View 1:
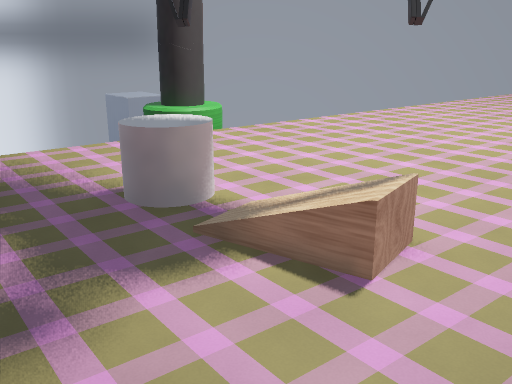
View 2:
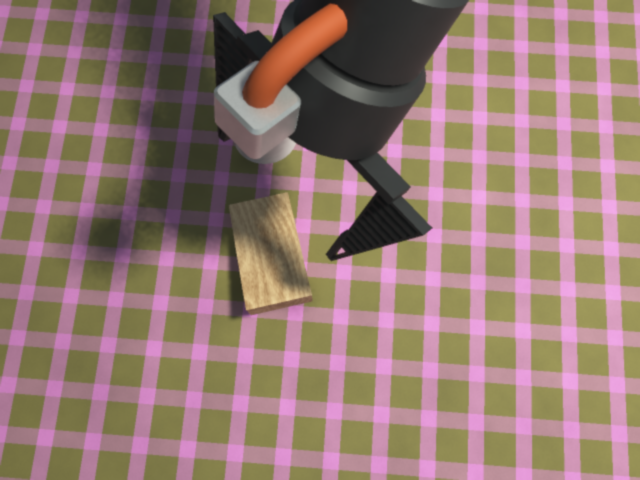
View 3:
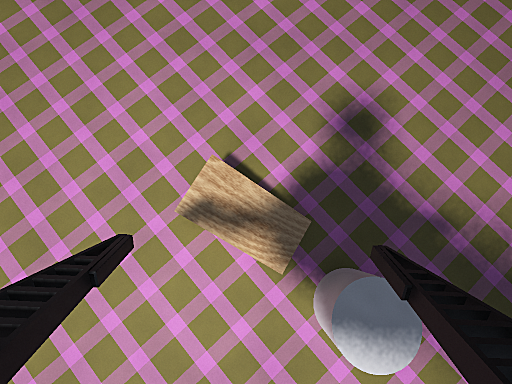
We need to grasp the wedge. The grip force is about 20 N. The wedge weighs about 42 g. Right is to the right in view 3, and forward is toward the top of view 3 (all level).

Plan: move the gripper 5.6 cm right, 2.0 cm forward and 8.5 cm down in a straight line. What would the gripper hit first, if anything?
The wedge
